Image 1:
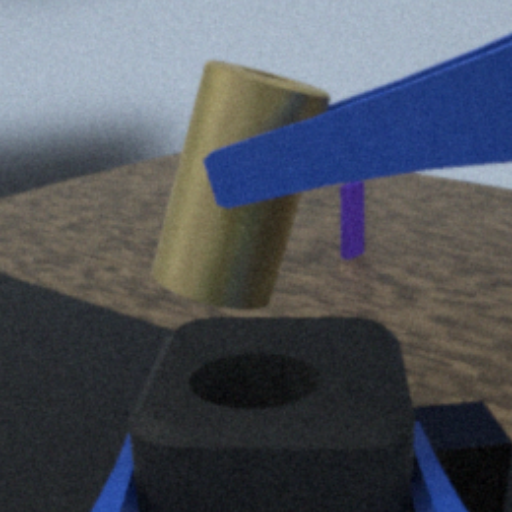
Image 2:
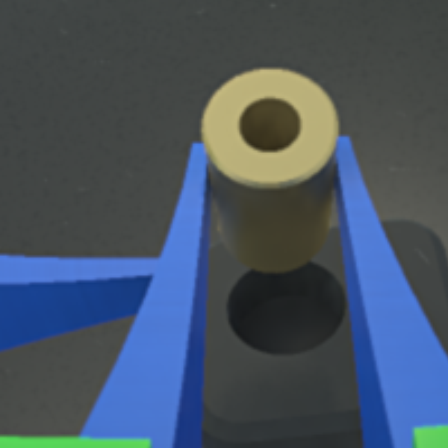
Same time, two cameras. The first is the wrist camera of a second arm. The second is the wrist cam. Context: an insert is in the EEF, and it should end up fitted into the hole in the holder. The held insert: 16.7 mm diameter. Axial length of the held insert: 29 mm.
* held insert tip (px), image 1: [211, 284]
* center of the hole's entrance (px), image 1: [254, 379]
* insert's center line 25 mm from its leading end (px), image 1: [260, 107]
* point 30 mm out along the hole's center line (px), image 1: [246, 169]
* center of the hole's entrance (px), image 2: [286, 305]
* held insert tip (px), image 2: [274, 220]
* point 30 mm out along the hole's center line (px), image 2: [269, 174]
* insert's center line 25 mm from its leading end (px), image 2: [270, 141]
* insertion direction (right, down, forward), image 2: [0.14, 0.74, 0.66]
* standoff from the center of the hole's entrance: 14 mm
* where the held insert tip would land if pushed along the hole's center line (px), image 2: [281, 278]
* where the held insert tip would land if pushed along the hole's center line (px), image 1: [216, 379]
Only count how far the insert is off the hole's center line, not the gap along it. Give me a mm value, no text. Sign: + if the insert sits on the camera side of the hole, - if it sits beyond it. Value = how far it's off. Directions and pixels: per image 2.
-5
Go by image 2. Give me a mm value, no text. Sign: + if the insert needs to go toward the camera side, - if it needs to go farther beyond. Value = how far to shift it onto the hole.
5
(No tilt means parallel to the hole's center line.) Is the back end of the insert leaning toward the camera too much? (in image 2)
Yes
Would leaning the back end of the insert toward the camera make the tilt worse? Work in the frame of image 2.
Yes
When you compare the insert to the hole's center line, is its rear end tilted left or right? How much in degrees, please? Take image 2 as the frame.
right, 1.9°
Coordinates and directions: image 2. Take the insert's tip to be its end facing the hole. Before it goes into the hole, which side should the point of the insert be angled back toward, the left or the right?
It should be angled back toward the right.
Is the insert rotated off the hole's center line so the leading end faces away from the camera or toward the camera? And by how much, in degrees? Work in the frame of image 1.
toward, 0.1°
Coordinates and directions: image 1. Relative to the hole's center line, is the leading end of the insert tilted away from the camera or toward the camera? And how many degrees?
toward, 0.1°
